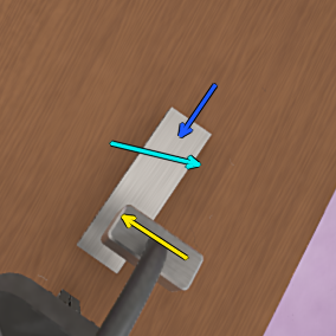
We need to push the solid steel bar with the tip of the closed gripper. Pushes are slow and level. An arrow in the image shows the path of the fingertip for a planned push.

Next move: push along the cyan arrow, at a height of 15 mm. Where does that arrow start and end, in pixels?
From (112, 143) to (198, 164)

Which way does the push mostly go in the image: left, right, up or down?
right

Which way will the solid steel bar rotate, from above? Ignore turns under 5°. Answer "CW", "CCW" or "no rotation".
CW
